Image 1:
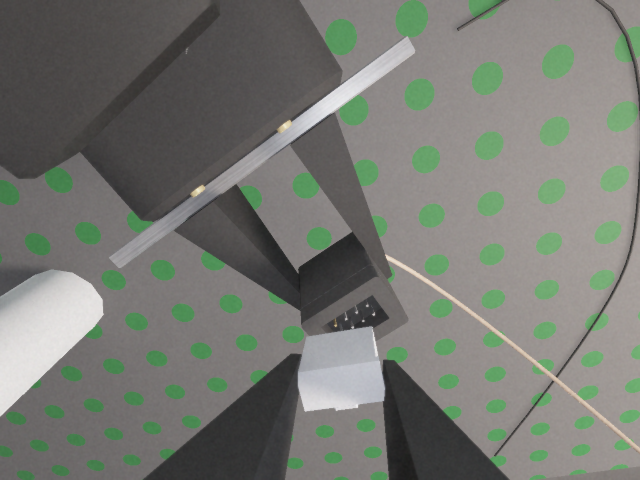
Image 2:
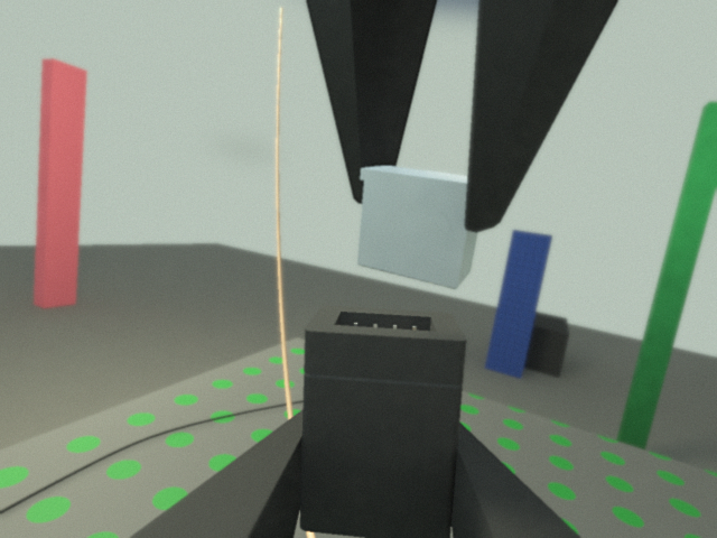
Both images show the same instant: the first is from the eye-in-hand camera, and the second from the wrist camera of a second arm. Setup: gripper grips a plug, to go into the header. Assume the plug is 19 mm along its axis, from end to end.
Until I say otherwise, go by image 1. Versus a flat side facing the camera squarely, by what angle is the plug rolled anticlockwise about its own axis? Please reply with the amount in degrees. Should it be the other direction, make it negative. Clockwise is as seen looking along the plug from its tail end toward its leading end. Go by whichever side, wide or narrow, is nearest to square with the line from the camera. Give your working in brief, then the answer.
Across its leading end, its midline runs from x=310, y=352 to x=375, y=342
Square to the camera, that would run from x=309, y=345 to x=375, y=349
So it's rolled about 14° anticlockwise
Answer: 14

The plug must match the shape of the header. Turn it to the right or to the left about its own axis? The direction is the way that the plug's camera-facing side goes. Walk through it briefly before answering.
Across its leading end, its midline runs from x=310, y=352 to x=375, y=342
Matched to the header, that would run from x=315, y=362 to x=370, y=331
So it's rolled about 22° to the right
Answer: Left

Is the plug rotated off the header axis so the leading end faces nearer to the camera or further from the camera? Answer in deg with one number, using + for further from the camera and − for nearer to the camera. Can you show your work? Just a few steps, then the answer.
Leading end at x=342, y=347
10 mm back along its center line: x=341, y=366
If it were straight, that would be at x=347, y=370
The difference has a component of 4.8 px nearer to the camera
At about 2.88 px/mm, that's 4.8 / 2.88 = 1.7 mm
Its tail end leans asin(1.7 / 10) = 10° that way, so its leading end points further from the camera
Answer: 10

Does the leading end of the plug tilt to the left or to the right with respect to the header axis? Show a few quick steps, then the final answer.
Leading end at x=342, y=347
10 mm back along its center line: x=341, y=366
If it were straight, that would be at x=347, y=370
The difference has a component of 4.6 px to the left
At about 3.65 px/mm, that's 4.6 / 3.65 = 1.3 mm
Its tail end leans asin(1.3 / 10) = 7° that way, so its leading end points to the right
Answer: Right

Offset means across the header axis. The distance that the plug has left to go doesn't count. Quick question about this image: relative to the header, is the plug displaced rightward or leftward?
It's displaced leftward.

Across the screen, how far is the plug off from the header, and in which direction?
5.8 mm to the left

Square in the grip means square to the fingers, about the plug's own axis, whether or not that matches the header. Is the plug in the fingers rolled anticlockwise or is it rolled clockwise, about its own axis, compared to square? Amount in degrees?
14 deg anticlockwise

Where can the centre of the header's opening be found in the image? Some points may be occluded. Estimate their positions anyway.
x=355, y=322

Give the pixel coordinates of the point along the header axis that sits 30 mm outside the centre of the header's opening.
x=375, y=391

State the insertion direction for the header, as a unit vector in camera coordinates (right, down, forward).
[-0.08, -0.37, 0.92]

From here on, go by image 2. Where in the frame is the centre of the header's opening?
x=385, y=320

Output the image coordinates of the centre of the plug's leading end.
x=414, y=269

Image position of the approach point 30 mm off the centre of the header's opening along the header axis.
x=393, y=174

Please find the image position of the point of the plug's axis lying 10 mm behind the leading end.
x=420, y=219

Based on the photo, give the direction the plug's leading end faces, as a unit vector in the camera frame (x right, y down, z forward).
[-0.08, 0.94, 0.34]

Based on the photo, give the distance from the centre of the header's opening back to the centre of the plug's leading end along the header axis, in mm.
11.5

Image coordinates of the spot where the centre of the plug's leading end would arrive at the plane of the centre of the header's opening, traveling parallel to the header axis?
x=410, y=326

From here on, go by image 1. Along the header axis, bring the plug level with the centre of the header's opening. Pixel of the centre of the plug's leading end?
x=337, y=324

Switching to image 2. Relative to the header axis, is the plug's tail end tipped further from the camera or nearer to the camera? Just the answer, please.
Nearer

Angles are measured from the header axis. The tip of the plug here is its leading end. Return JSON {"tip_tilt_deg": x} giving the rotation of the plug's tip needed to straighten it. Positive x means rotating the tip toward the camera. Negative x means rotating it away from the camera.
{"tip_tilt_deg": 11}
